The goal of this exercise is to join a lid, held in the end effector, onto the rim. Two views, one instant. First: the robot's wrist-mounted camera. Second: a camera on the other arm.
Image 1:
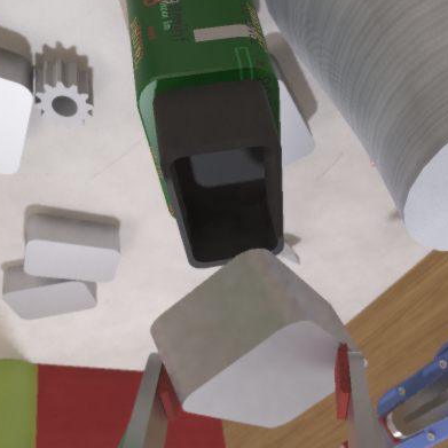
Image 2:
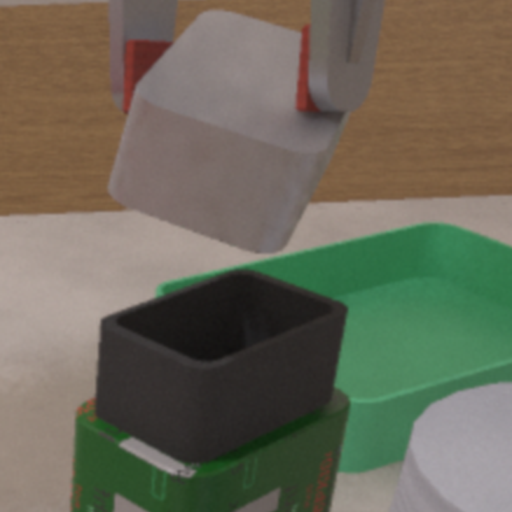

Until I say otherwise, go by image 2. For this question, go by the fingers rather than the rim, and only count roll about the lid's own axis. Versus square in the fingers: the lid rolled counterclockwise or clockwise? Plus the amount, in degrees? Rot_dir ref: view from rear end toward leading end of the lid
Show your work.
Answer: Across its leading end, its midline runs from (142, 143) to (309, 201)
Square in the fingers, that would run from (162, 132) to (291, 215)
So it's rolled about 27° counterclockwise
=> 27 degrees counterclockwise

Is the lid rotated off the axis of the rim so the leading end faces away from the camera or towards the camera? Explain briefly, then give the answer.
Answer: If it were straight, the lid would be seen about 72° from end-on
It's seen about 63° from end-on
Its rear end leans 72 - 63 = 9° towards the camera, so its leading end points away from the camera
=> Away

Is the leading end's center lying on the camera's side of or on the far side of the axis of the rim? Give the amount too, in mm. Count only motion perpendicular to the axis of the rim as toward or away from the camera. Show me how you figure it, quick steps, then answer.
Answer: Image 2: leading end at (224, 171), rim at (224, 314)
Image 1: leading end at (252, 318), rim at (230, 211)
Let g be the gap along the axis, d the offset away from image 2's camera, and s the offset to the right in image 2
s ≈ -3.5 mm
In image 2 it looks 27.7 mm out along the axis: 0.91 g + 0.41 d = 27.7
In image 1 it looks 27.9 mm out along the axis: 0.74 g - 0.55 d - 0.4 s = 27.9
Solving: g = 32.5 mm, d = -4.5 mm
=> 4.5 mm to the camera's side

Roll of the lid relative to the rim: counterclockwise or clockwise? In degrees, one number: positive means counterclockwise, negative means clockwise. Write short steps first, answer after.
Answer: Across its leading end, its midline runs from (142, 143) to (309, 201)
Matched to the rim, that would run from (162, 132) to (291, 215)
So it's rolled about 27° counterclockwise
=> +27

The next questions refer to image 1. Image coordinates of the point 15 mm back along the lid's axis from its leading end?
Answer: (277, 365)

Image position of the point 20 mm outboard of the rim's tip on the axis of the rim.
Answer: (241, 267)

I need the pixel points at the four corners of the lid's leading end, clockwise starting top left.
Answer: (138, 331), (256, 239), (337, 309), (248, 372)

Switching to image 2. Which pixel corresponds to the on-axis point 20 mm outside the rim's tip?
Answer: (235, 225)

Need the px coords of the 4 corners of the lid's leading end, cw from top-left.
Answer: (180, 97), (336, 148), (278, 263), (97, 198)

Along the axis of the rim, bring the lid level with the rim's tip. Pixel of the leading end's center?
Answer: (206, 322)

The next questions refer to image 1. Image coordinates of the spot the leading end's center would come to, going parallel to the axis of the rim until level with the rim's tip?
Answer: (232, 225)
